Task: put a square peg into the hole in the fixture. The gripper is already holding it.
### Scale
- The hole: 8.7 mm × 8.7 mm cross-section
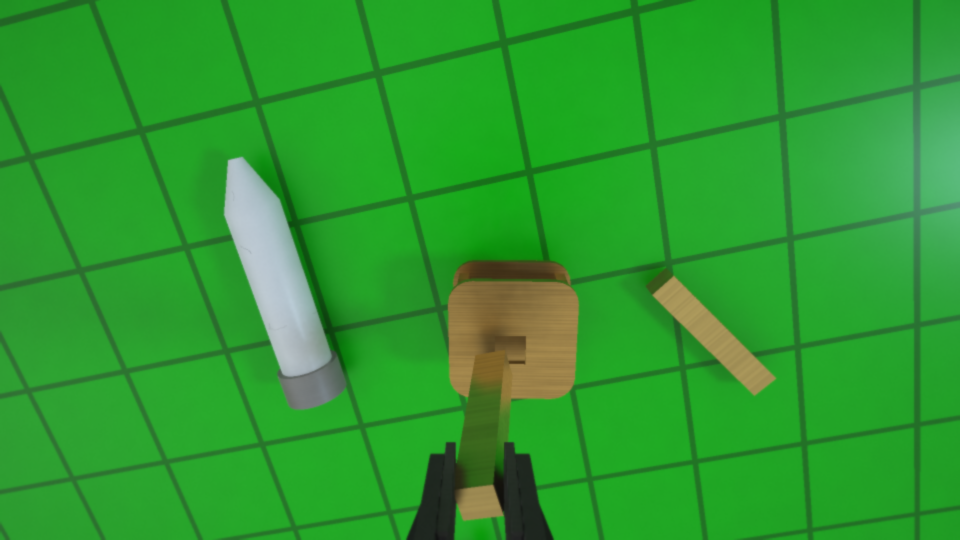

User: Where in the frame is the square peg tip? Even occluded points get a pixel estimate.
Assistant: x=494, y=365
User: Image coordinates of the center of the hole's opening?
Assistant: x=510, y=350
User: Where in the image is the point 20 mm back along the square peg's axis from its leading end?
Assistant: x=488, y=412
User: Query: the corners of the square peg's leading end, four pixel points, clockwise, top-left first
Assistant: x=475, y=355, x=505, y=349, x=512, y=375, x=483, y=379
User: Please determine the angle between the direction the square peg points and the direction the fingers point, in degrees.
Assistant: 13
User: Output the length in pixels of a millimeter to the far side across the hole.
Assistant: 3.2
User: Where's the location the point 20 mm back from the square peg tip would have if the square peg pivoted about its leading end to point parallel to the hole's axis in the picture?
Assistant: x=493, y=403
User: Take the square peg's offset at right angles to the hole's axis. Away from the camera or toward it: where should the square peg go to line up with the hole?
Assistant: Toward it
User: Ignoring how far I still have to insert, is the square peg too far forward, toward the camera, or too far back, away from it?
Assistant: It's too far back.
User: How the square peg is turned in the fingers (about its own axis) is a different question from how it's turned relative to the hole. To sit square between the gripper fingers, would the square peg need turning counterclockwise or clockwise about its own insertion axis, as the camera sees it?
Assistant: Clockwise
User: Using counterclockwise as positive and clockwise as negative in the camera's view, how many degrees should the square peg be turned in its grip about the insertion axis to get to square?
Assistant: -15°
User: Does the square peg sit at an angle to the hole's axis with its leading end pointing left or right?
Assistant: Right
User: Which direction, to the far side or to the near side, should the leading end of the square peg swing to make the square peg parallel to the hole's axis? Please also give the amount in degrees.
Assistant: 8° to the far side
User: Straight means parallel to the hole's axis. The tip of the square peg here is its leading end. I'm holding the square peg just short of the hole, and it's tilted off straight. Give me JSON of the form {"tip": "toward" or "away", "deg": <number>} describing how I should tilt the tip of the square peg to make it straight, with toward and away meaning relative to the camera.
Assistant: {"tip": "away", "deg": 8}
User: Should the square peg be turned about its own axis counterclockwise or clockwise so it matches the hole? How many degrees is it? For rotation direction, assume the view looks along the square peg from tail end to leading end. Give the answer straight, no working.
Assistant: 14° clockwise
